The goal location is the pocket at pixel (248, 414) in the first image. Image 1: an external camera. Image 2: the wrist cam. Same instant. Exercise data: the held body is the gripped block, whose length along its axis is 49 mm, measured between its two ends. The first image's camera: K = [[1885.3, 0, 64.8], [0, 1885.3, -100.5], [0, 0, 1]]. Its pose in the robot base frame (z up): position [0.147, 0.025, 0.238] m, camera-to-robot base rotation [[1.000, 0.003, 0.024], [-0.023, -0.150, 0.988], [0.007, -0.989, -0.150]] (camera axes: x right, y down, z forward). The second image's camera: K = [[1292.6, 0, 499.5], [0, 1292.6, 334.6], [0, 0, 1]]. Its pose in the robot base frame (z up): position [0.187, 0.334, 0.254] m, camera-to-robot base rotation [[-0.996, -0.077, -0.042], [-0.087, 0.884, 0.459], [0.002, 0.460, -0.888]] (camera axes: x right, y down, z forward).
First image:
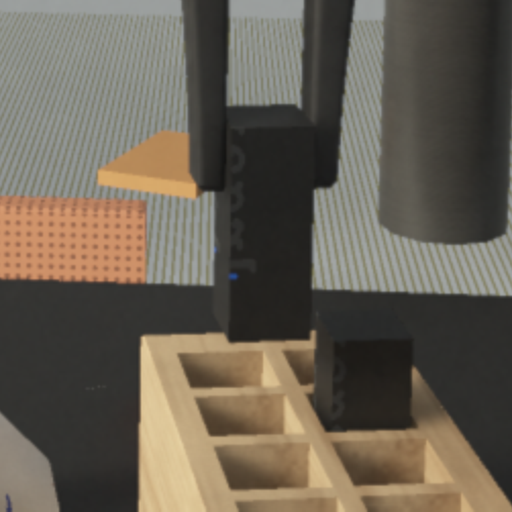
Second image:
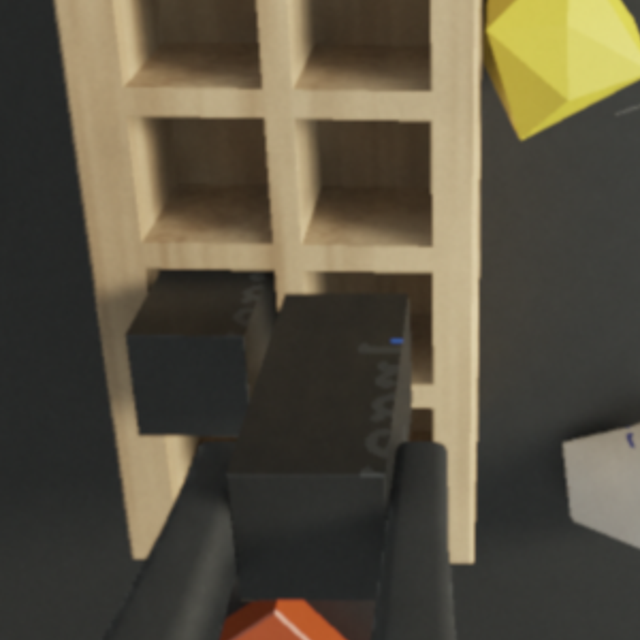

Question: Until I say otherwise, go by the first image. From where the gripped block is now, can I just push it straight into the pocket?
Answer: Not yet. Shift the gripped block 2.5 mm left and 9.5 mm away from the camera. Then guide it straight in.
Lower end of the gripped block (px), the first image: (260, 326)
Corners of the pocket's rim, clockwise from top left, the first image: (193, 396), (285, 393), (305, 433), (209, 436)
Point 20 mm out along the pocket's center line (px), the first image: (250, 332)
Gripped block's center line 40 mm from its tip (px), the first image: (264, 154)
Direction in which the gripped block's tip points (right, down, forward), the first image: [0.00, 0.99, 0.15]
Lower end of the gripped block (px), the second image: (350, 347)
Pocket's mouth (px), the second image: (369, 329)
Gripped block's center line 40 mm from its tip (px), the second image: (319, 497)
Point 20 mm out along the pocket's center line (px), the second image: (358, 386)
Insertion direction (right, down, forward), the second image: [0.00, -0.46, 0.89]
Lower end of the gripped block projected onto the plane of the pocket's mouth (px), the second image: (365, 277)
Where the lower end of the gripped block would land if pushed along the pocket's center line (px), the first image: (258, 432)
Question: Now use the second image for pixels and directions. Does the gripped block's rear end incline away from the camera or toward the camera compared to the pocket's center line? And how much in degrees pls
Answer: 0°
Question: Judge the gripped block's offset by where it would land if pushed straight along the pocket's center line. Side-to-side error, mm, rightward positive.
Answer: -2.5 mm
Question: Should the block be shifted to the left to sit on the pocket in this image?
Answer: No
